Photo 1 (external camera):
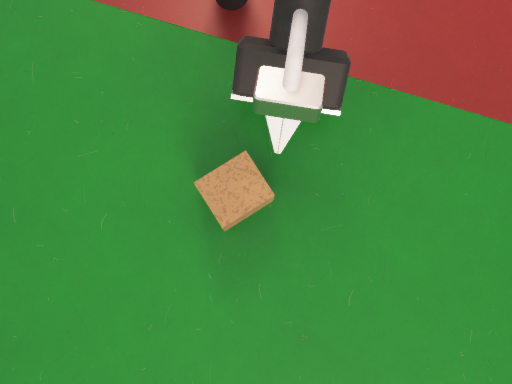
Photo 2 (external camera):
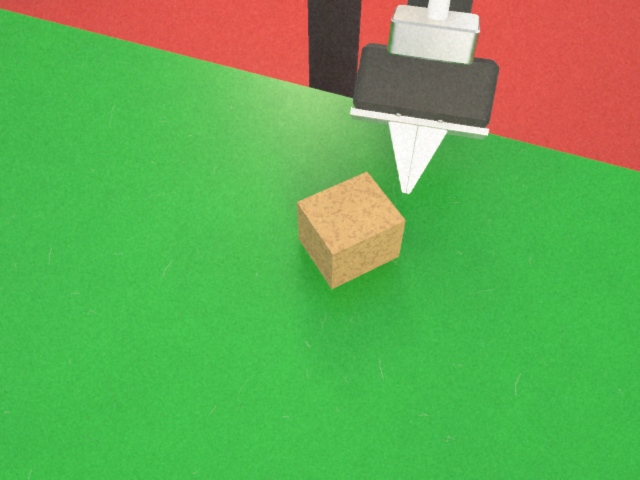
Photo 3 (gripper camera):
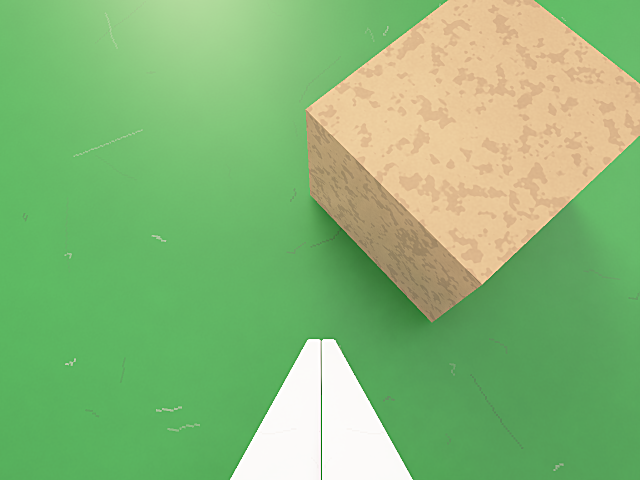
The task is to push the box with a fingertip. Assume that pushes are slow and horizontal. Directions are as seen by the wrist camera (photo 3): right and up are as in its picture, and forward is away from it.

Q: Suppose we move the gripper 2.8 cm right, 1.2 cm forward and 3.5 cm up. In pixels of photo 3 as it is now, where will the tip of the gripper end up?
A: (422, 214)

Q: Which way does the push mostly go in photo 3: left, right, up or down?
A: up

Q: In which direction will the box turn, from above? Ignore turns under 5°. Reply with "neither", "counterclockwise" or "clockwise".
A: neither
